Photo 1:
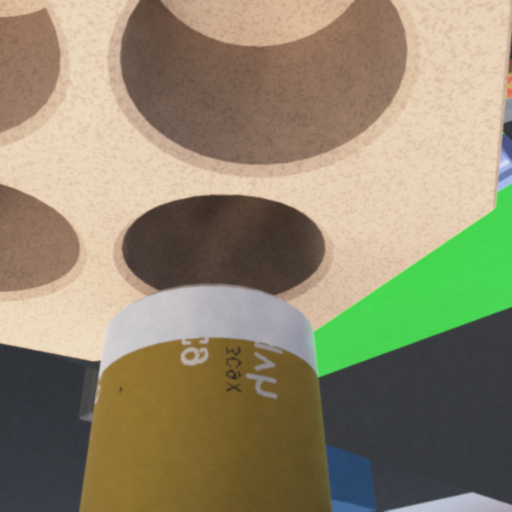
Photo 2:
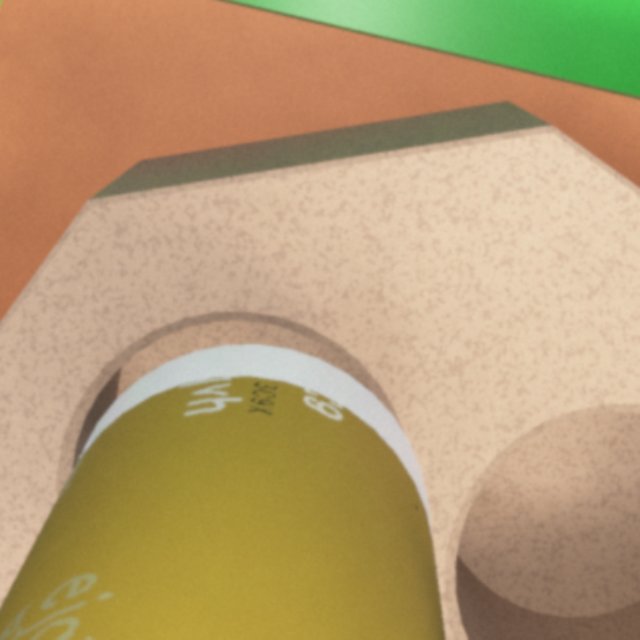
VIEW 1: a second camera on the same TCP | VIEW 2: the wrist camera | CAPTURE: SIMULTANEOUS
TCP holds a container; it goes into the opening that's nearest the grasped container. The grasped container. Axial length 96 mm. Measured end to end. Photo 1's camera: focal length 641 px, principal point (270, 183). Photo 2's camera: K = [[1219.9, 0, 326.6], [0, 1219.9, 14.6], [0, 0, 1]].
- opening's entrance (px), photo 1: (224, 261)
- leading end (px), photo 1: (210, 336)
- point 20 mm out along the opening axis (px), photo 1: (224, 331)
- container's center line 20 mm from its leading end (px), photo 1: (209, 415)
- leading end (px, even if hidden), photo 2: (250, 513)
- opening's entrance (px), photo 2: (234, 490)
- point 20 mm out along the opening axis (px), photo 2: (222, 545)
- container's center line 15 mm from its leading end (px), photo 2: (240, 567)
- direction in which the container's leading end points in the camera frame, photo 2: [0.02, -0.07, 1.00]
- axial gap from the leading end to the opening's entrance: 19.1 mm
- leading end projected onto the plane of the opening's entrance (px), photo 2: (259, 464)
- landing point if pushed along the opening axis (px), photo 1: (212, 270)

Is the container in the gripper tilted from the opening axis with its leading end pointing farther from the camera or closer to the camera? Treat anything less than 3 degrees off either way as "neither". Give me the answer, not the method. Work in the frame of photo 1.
farther

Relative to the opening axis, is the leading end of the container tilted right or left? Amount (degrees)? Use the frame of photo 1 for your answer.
0.2 degrees left

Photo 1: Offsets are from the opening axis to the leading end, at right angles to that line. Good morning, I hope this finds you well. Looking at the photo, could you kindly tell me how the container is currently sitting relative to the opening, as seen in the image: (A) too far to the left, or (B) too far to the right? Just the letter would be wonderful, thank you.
A

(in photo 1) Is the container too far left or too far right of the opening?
left

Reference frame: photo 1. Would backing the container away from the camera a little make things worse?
Yes

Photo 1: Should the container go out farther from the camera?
No

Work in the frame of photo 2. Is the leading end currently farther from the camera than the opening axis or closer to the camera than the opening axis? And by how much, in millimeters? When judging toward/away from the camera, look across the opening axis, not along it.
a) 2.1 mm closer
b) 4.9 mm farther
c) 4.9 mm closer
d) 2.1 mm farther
c
